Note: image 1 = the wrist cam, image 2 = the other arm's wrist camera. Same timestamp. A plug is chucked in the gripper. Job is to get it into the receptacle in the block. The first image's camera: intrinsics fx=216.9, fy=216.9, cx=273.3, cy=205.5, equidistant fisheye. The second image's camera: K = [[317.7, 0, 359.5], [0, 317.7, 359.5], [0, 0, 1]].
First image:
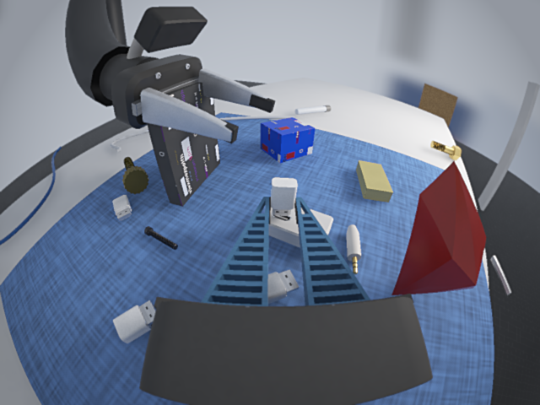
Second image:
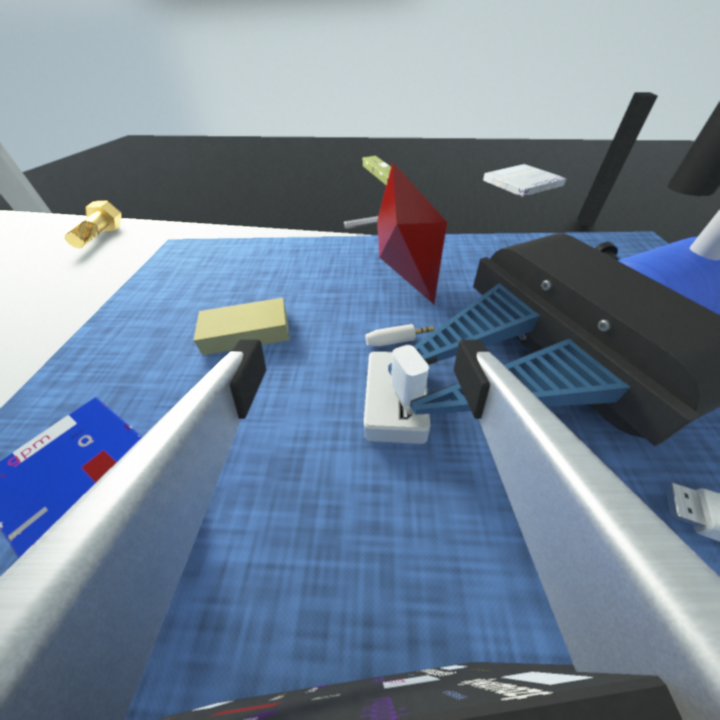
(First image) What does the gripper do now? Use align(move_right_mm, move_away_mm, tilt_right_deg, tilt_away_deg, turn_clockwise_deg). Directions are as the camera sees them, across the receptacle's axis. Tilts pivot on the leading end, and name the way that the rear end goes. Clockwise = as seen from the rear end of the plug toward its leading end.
align(-0.1, 0.1, -1, 1, 27)
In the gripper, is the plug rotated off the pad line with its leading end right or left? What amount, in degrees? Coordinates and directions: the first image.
left, 2°
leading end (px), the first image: (281, 213)
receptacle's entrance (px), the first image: (280, 216)
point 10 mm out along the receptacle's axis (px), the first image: (281, 206)
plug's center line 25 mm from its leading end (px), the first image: (284, 187)
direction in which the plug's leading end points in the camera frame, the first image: [-0.06, 0.74, 0.68]
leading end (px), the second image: (405, 403)
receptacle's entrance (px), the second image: (405, 406)
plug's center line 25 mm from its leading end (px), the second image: (409, 367)
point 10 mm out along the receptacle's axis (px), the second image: (406, 393)
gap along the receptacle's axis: 2.5 mm
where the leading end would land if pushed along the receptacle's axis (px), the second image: (405, 406)
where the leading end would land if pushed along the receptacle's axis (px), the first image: (281, 216)
